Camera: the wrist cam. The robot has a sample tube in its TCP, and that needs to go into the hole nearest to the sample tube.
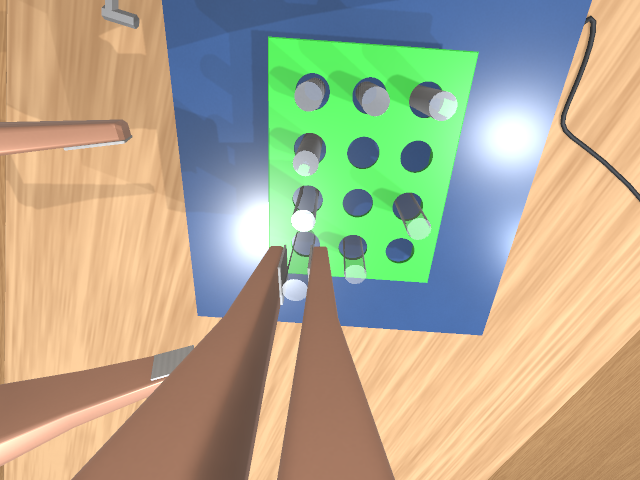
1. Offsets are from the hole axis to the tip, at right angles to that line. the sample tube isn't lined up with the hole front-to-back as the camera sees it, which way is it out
forward, toward the camera
